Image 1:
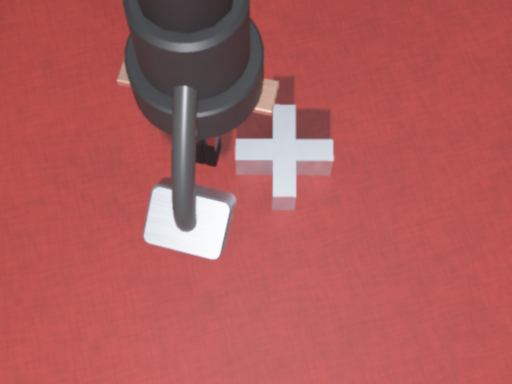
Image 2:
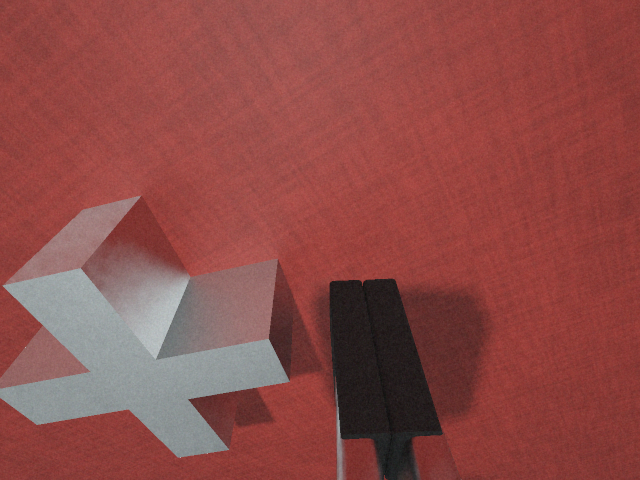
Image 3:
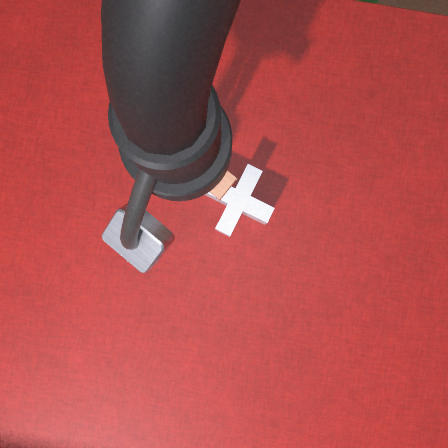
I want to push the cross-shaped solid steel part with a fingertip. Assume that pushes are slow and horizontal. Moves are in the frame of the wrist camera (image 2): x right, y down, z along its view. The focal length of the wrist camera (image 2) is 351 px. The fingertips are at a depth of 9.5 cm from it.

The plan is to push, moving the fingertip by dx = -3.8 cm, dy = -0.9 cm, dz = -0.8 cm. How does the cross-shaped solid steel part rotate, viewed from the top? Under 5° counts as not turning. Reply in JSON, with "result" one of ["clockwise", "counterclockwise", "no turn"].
{"result": "counterclockwise"}

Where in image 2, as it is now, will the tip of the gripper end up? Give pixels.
[213, 271]

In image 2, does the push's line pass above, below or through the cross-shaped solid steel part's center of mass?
Above it
